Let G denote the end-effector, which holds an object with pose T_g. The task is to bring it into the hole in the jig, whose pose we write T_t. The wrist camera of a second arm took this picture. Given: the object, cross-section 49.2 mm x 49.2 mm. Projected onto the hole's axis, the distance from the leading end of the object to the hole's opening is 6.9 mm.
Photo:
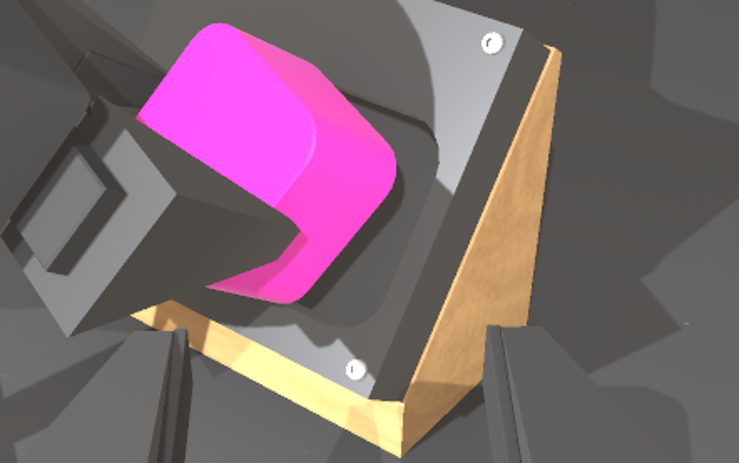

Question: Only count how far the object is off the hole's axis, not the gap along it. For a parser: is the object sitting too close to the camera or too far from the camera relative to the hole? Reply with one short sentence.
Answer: It is too far from the camera.
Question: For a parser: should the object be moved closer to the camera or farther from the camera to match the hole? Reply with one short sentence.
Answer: It should be moved closer to the camera.
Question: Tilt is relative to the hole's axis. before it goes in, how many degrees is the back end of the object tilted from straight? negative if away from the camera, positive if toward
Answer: -7°
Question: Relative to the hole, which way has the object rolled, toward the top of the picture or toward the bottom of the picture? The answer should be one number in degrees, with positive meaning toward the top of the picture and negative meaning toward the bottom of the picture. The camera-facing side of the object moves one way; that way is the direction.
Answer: -21
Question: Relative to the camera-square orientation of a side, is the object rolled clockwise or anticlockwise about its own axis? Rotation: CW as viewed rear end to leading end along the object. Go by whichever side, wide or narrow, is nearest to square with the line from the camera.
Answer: clockwise
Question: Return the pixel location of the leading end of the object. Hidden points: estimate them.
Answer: (292,181)
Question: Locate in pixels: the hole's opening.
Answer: (318,199)
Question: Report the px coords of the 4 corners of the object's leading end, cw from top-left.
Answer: (298,50), (408,168), (285,316), (189,194)
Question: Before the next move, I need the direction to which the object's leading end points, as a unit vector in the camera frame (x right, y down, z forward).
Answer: [0.61, 0.12, 0.78]
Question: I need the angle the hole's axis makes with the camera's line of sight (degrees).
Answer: 30
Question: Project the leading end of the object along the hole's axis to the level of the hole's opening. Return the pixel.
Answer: (305,186)
